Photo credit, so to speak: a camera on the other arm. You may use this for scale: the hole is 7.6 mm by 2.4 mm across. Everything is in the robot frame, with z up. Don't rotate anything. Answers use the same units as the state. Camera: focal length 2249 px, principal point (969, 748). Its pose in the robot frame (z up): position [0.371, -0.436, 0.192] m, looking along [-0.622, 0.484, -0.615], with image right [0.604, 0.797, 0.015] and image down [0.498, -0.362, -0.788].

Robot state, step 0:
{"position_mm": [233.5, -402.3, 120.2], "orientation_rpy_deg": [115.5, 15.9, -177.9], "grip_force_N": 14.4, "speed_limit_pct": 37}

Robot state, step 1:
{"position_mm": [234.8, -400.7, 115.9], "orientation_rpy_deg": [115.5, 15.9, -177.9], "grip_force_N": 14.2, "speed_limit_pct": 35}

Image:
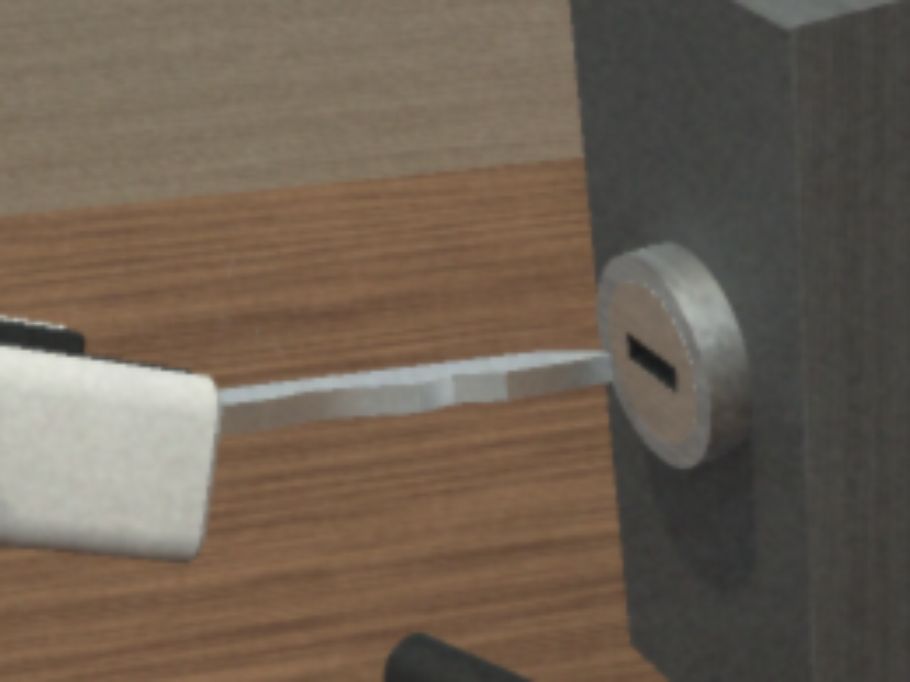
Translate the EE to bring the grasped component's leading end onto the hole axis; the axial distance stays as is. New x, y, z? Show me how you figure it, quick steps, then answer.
Now at [234.8, -400.7, 115.9]
Move by [-2.9, 0.0, -2.8]
x: 234.8 - 2.9 = 231.9
y: -400.7 + 0.0 = -400.7
z: 115.9 - 2.8 = 113.1
Final answer: [231.9, -400.7, 113.1]
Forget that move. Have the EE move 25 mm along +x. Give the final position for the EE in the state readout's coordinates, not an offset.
[259.8, -400.7, 115.9]
